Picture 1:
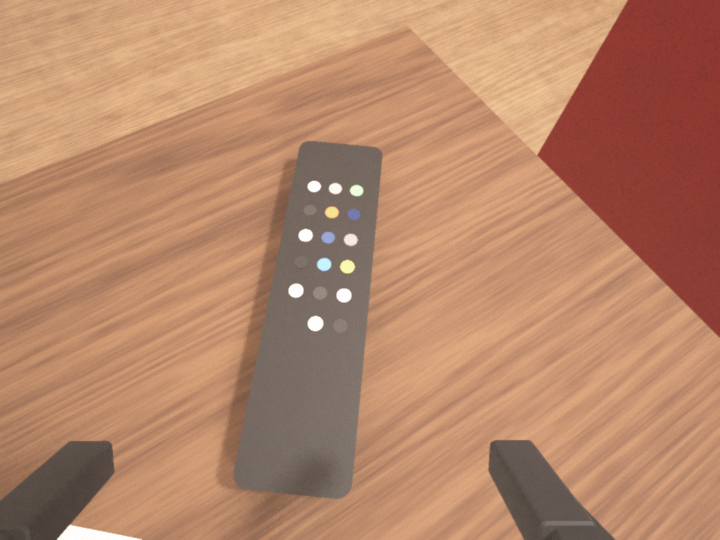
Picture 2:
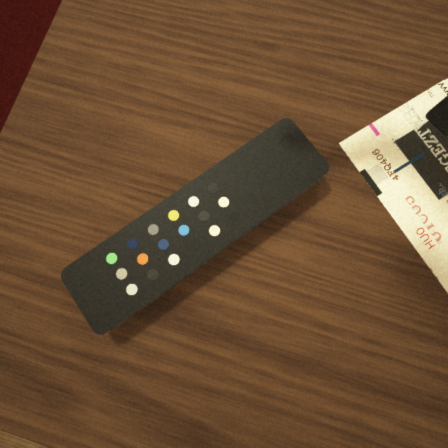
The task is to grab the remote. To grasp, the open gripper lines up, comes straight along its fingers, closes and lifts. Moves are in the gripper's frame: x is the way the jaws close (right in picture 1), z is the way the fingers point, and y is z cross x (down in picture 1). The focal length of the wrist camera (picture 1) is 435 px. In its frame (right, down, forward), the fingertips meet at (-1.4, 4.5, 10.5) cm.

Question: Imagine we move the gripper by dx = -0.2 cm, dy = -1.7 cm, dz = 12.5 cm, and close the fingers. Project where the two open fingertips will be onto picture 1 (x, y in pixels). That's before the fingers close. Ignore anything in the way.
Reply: (237, 287) and (410, 288)

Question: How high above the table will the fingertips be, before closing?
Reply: 1.2 cm

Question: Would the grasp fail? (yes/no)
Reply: no

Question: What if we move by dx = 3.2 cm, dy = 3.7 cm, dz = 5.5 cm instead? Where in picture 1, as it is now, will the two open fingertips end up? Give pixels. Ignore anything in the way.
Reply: (285, 461) and (520, 461)

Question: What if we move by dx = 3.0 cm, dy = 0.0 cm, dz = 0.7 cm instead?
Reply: (246, 441) and (591, 440)

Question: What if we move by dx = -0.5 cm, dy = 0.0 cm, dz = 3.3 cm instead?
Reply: (153, 396) and (438, 396)

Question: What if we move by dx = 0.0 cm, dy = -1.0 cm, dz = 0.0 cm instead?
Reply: (111, 417) and (490, 417)

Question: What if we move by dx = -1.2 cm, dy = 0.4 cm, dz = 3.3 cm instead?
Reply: (134, 408) and (418, 408)

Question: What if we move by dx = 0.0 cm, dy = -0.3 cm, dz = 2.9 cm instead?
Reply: (164, 391) and (459, 392)

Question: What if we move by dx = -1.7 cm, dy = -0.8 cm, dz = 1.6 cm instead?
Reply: (79, 396) and (410, 397)
